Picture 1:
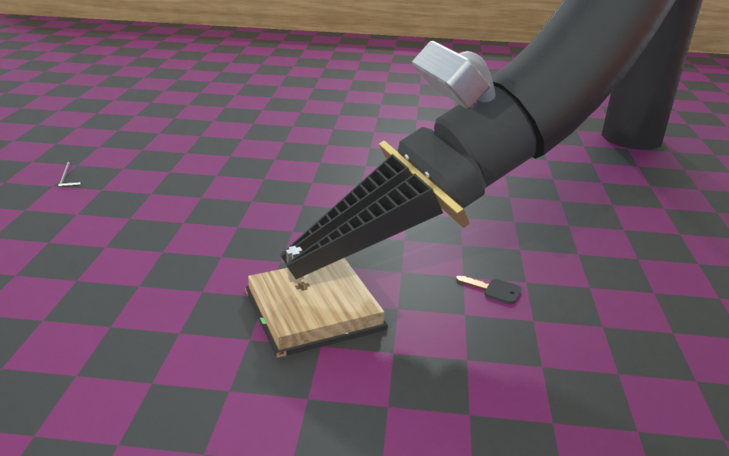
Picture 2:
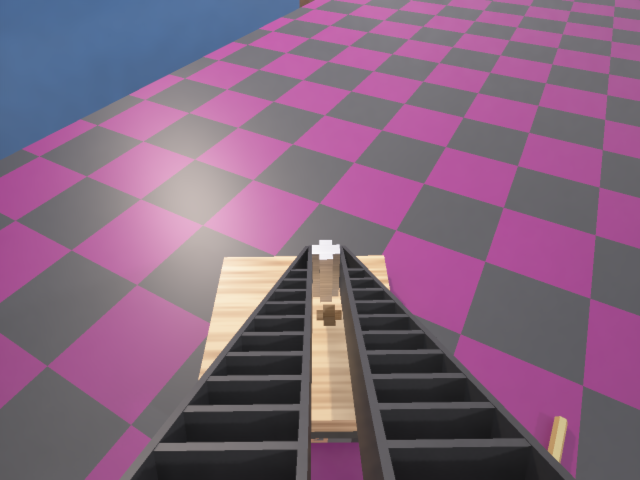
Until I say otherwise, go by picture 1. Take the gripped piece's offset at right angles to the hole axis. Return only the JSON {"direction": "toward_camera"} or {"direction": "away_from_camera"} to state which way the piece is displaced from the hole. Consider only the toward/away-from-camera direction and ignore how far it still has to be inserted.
{"direction": "toward_camera"}
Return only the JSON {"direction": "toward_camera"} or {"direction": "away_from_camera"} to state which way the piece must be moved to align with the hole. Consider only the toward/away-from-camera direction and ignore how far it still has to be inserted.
{"direction": "away_from_camera"}
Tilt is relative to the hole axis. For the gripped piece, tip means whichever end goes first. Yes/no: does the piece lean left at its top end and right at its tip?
yes
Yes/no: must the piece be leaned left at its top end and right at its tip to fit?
no
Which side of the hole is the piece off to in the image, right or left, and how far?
Left, 5.0 mm
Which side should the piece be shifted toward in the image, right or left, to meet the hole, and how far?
Right, 5.0 mm
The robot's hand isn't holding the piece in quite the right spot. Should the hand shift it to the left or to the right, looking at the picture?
It should shift it to the right.
